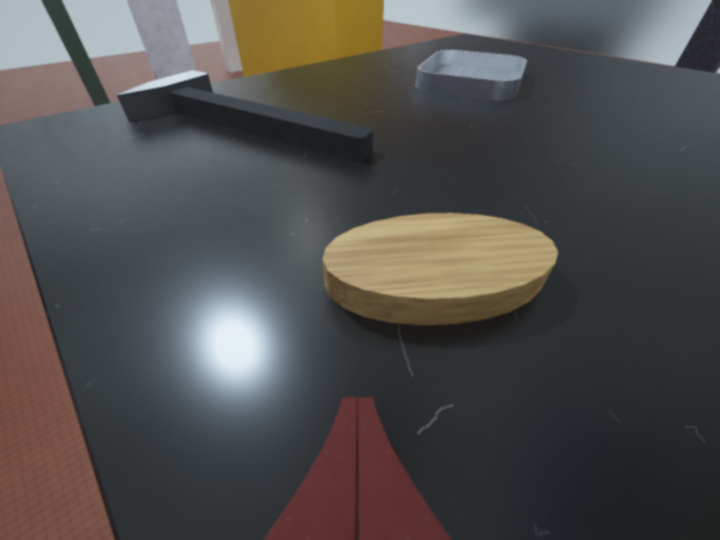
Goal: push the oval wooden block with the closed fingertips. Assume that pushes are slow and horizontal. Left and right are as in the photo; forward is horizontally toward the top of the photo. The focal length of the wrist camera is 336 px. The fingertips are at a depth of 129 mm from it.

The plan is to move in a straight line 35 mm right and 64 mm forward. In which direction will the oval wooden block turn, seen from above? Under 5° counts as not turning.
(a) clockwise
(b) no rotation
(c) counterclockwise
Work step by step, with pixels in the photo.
The push goes from (357, 408) to (425, 288).
In the photo, it goes mostly up.
The center of mass is at (438, 263).
The push's line passes through the center of mass.
Pushing up, through the center of mass, slides it with almost no turn.
Answer: b
